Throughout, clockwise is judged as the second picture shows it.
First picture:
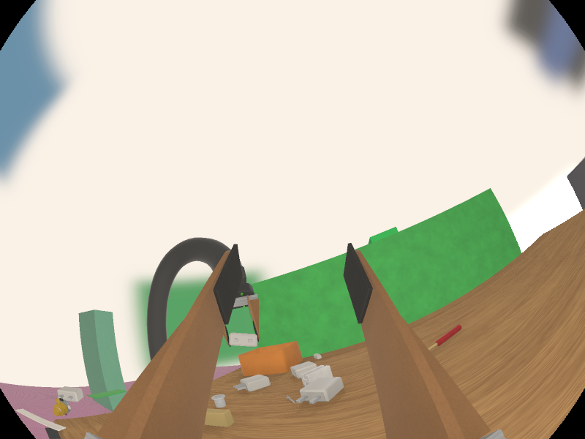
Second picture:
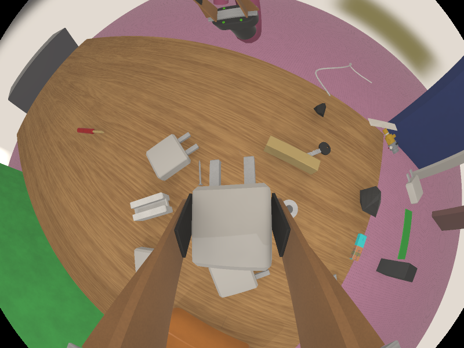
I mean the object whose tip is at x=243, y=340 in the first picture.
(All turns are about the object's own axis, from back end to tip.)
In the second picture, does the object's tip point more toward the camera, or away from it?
away
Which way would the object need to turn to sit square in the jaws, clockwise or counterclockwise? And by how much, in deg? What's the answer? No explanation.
clockwise, 15 degrees
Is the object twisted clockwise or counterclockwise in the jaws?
counterclockwise
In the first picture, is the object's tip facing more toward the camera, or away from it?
toward
